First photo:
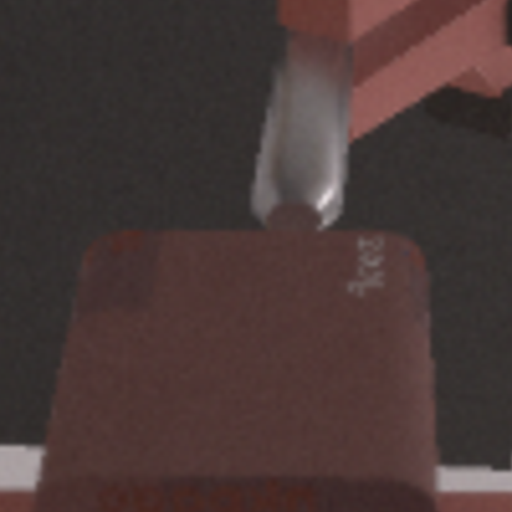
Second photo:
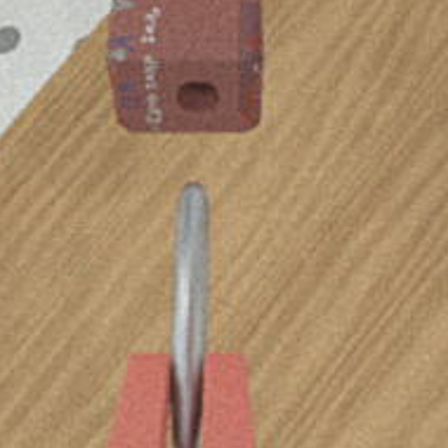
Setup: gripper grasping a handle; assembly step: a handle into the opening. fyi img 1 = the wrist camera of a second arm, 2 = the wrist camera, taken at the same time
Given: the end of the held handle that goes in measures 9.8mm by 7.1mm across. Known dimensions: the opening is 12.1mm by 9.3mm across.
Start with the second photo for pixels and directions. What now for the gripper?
Swing the handle's back end 2 deg further from the camera, pivoting on its leading end. Shift the handle 2.4 mm further from the camera. Then guide it straight in.
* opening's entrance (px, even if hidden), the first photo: [262, 349]
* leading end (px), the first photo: [294, 220]
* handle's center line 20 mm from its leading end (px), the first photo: [305, 134]
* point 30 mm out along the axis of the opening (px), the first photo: [273, 197]
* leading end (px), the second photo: [193, 189]
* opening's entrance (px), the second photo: [197, 96]
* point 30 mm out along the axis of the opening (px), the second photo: [194, 214]
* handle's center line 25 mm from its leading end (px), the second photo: [190, 297]
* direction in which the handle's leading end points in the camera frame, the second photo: [0.01, -0.93, 0.36]
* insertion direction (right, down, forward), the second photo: [0.00, -0.95, 0.33]
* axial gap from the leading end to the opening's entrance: 25.4 mm
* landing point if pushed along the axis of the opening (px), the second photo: [196, 90]
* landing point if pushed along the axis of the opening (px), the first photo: [288, 351]

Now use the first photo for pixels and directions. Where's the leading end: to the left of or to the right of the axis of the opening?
right

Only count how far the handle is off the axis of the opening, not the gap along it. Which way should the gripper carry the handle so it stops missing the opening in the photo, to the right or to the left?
It should carry it to the left.
